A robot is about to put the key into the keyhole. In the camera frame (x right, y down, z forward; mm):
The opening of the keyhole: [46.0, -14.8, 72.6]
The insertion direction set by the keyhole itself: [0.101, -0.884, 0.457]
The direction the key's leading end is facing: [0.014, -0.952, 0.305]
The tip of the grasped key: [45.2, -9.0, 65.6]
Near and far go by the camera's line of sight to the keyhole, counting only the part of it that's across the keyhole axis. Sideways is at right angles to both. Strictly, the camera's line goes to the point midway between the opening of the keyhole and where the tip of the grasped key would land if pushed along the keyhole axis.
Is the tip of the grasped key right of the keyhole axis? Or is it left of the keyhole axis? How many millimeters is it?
Right, 2 mm
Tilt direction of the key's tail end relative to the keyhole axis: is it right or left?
Left
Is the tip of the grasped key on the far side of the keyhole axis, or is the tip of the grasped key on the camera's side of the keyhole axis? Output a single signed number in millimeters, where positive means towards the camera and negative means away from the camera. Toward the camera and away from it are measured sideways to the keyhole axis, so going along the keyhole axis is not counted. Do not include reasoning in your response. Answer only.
3
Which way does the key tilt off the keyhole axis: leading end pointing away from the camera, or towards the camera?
Towards
